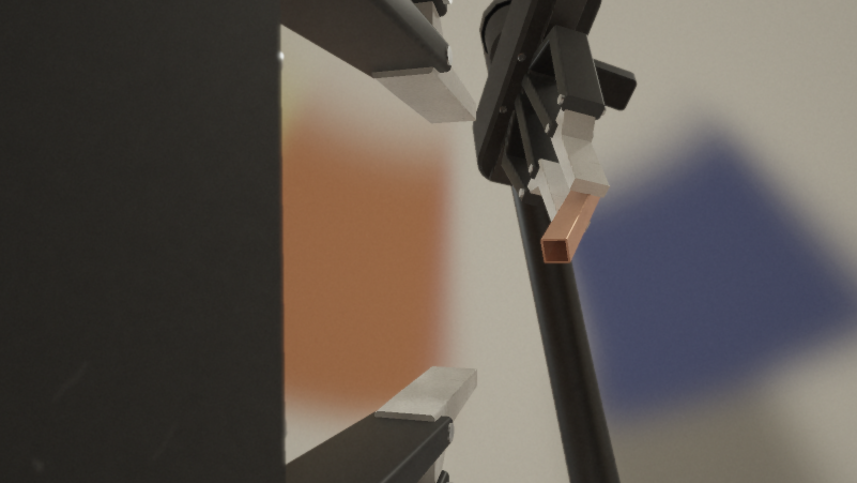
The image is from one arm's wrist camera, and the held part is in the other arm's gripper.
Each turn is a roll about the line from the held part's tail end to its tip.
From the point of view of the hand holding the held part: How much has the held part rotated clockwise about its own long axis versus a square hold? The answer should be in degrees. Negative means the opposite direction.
31
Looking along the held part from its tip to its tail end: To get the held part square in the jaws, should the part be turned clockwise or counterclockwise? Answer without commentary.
Clockwise
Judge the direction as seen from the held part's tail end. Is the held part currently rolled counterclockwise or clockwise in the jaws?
Clockwise
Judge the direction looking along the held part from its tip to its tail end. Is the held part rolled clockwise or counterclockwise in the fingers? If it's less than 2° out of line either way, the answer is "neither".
Counterclockwise
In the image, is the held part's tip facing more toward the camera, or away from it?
Toward
